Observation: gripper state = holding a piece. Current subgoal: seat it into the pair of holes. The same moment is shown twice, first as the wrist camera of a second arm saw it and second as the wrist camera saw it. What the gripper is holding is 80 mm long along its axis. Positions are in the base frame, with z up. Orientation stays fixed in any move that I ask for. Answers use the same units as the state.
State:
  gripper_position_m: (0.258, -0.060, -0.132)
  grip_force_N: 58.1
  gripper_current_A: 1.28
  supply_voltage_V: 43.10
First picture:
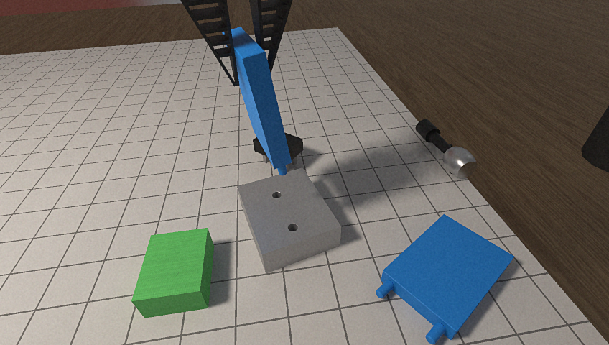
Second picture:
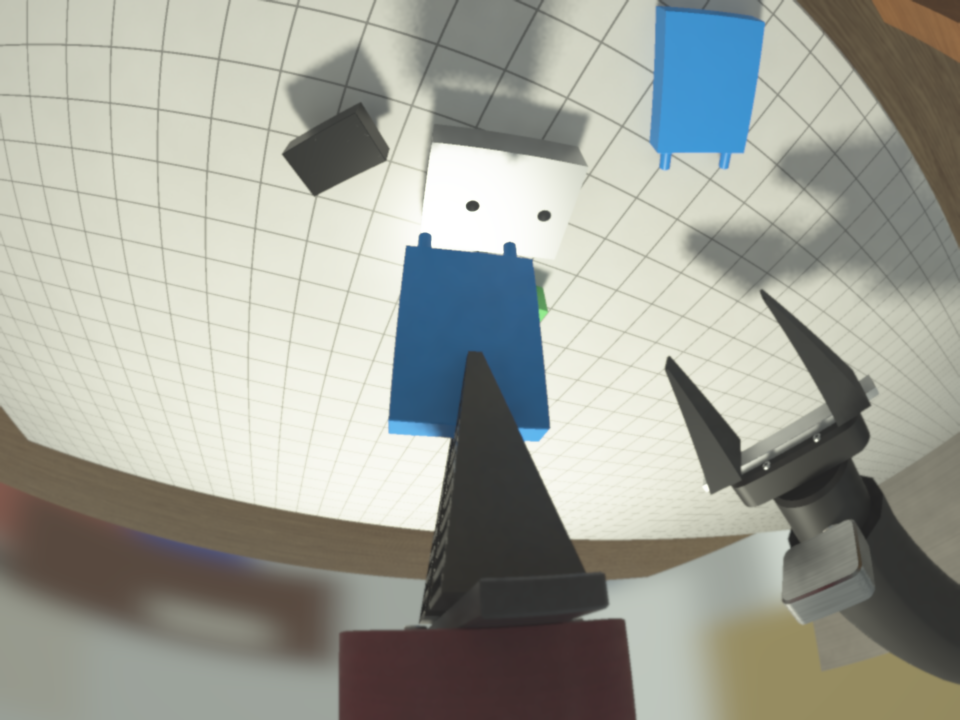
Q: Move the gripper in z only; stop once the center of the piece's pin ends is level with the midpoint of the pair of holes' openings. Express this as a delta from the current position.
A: (0.000, 0.000, -0.030)
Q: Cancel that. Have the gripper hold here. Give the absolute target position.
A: (0.258, -0.060, -0.132)
